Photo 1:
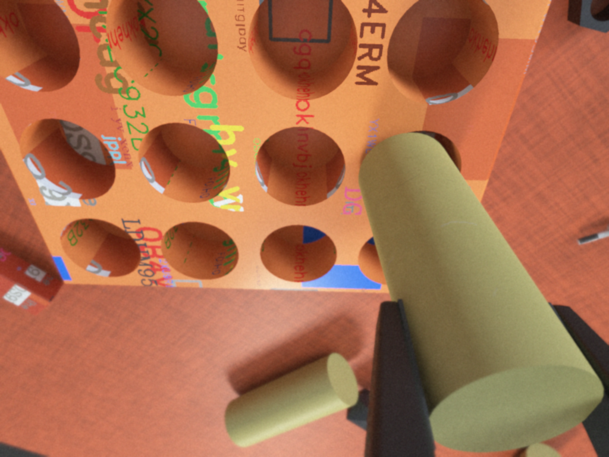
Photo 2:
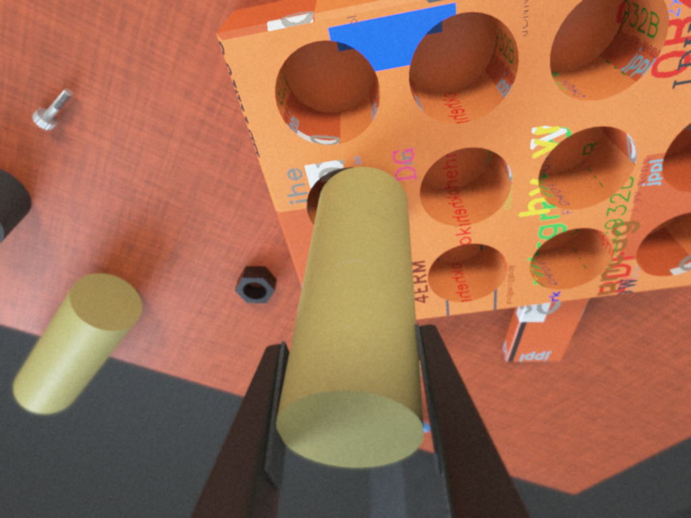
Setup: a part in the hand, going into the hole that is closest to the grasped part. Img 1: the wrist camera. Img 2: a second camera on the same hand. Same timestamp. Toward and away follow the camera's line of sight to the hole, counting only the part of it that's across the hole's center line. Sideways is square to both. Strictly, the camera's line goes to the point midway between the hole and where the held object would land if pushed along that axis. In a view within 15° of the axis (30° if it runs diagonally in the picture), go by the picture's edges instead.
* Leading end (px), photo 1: (403, 174)
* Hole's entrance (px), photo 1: (415, 172)
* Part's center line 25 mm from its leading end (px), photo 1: (423, 219)
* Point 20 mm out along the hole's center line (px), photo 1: (428, 206)
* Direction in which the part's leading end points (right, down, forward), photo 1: [-0.05, -0.62, 0.78]
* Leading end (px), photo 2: (363, 206)
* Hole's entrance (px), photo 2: (350, 206)
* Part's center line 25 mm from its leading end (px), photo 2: (360, 253)
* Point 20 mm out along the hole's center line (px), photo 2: (351, 242)
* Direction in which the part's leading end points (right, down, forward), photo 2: [0.06, -0.65, 0.76]
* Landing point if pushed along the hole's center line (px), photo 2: (363, 204)
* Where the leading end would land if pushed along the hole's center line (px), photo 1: (402, 172)

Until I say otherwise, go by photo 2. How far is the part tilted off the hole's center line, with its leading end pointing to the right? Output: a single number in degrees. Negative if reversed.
3.7

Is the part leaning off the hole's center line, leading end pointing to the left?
No

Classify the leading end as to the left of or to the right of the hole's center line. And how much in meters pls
0.0042 m right

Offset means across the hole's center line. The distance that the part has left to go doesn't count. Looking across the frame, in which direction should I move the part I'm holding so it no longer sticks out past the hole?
To the left.

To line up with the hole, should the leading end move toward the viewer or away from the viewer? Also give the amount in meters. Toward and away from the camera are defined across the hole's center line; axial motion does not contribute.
0.0008 m away

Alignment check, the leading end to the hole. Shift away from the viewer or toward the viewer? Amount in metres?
0.0008 m away
